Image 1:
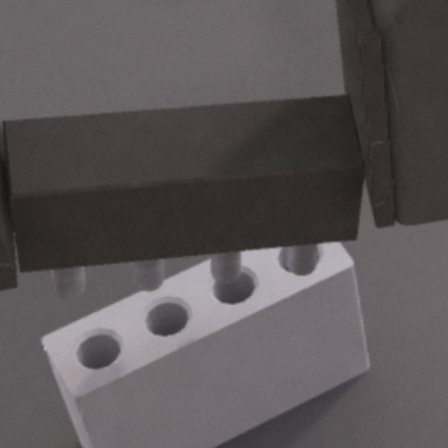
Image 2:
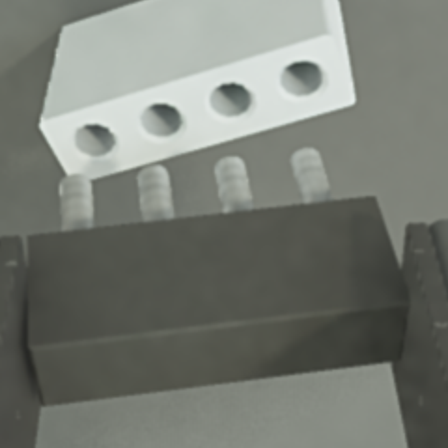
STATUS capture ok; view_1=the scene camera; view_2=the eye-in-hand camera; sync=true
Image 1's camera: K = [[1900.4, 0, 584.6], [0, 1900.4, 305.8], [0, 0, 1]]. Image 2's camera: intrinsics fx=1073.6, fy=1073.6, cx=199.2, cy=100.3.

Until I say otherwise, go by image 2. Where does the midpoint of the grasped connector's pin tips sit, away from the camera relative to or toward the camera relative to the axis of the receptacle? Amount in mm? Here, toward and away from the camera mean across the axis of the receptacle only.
2.2 mm away
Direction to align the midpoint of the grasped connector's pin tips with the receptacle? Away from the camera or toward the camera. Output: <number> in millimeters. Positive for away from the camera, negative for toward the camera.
-2.2
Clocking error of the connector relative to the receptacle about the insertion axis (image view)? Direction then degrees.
CW 19 deg
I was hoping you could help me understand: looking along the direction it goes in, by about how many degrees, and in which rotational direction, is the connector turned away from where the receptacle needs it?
19° clockwise
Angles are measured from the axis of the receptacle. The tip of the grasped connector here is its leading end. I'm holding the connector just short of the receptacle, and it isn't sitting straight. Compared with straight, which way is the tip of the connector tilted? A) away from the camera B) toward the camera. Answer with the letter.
B
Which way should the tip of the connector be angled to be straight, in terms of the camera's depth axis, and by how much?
Away from the camera, 6°
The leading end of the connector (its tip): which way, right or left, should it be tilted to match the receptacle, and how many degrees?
Right, 9°
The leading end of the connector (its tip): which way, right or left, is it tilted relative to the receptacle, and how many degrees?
Left, 9°
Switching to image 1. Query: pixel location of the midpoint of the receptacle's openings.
(199, 300)
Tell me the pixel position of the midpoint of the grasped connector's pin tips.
(187, 275)
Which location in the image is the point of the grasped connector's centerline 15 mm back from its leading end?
(186, 191)
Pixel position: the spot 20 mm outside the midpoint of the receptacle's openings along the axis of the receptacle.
(167, 179)
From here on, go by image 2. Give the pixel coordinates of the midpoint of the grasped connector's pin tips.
(191, 171)
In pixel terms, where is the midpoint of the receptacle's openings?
(195, 113)
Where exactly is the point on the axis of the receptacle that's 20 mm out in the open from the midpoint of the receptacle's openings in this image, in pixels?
(190, 240)
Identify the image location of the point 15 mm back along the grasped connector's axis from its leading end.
(211, 285)
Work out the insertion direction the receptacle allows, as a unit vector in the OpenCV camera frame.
[0.02, -0.58, 0.81]
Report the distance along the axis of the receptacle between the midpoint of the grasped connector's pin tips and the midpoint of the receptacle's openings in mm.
7.3 mm
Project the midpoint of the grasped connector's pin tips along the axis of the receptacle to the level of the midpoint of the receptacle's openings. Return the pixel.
(192, 129)
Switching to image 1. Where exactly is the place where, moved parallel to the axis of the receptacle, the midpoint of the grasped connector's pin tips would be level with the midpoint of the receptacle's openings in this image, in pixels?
(198, 316)
